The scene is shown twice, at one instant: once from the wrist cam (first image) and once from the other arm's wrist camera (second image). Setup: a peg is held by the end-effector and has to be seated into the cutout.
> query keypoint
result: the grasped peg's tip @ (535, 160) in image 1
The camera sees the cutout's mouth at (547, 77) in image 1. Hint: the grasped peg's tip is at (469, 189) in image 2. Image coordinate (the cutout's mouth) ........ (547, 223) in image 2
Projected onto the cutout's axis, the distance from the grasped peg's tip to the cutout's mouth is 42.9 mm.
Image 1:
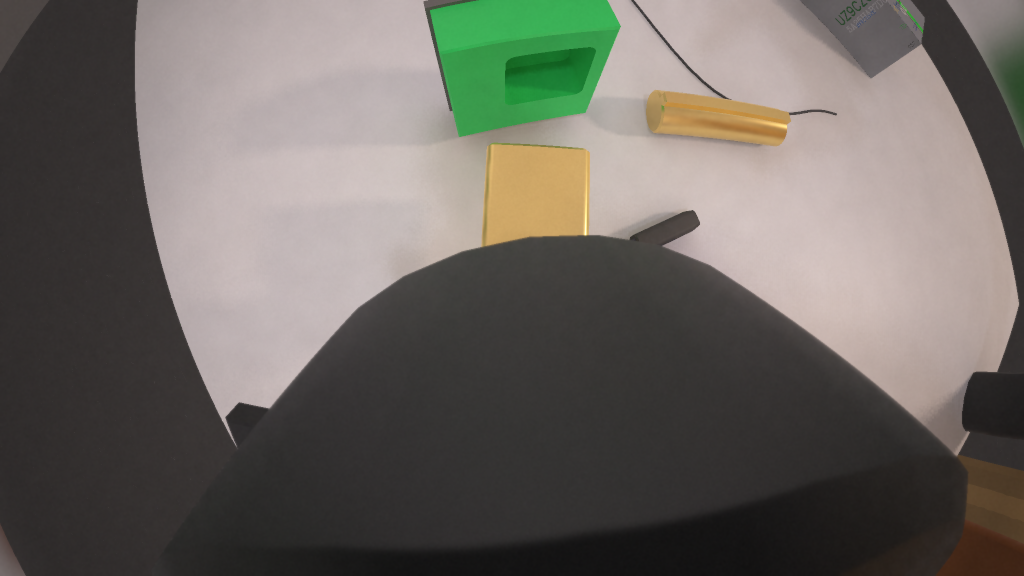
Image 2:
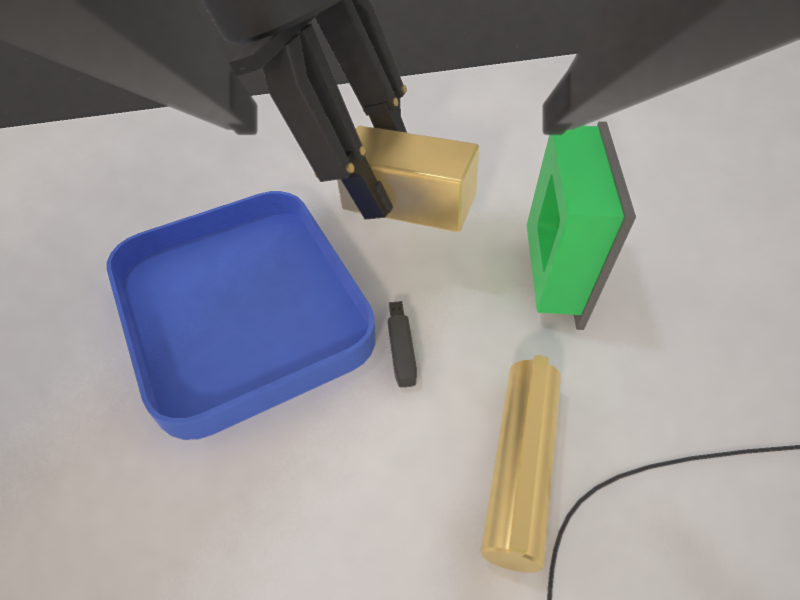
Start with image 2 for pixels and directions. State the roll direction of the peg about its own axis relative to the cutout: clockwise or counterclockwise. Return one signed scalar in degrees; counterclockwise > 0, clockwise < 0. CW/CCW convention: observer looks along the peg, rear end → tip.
0.8
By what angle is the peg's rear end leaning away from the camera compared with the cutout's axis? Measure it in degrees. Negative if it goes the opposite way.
14.7
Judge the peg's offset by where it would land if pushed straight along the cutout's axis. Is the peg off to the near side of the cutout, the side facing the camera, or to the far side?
far
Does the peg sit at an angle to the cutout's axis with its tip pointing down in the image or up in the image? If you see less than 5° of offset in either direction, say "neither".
Down
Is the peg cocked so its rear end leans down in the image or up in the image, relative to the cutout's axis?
Up
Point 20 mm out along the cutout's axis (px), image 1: (560, 113)
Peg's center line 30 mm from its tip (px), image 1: (533, 234)
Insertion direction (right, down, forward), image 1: [-0.24, -0.97, 0.06]
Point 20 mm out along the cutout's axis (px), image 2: (510, 221)
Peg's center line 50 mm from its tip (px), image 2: (386, 174)
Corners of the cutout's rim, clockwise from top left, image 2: (551, 170), (560, 221), (543, 275), (536, 225)
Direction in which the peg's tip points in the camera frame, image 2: [0.94, 0.23, -0.26]
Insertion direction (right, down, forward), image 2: [1.00, 0.05, -0.04]
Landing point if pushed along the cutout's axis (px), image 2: (546, 192)
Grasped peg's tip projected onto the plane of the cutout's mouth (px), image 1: (510, 75)
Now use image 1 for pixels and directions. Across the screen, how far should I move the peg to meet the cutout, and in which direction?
15.7 mm to the right
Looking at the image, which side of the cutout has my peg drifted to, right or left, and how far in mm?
Left, 15.7 mm
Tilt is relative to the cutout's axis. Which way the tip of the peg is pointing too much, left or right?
It points too much to the right.
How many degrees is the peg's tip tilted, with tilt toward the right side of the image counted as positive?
16.6°
